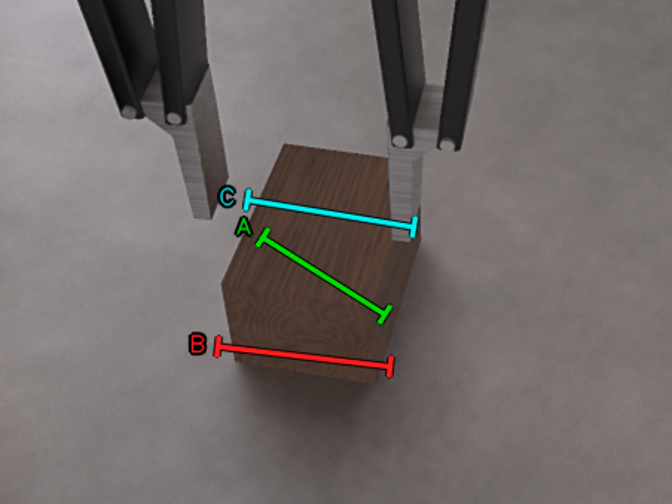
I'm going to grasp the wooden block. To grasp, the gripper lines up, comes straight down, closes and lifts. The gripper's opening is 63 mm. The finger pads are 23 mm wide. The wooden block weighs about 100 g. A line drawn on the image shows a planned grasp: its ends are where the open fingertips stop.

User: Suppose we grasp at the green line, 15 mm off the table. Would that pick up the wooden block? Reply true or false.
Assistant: false
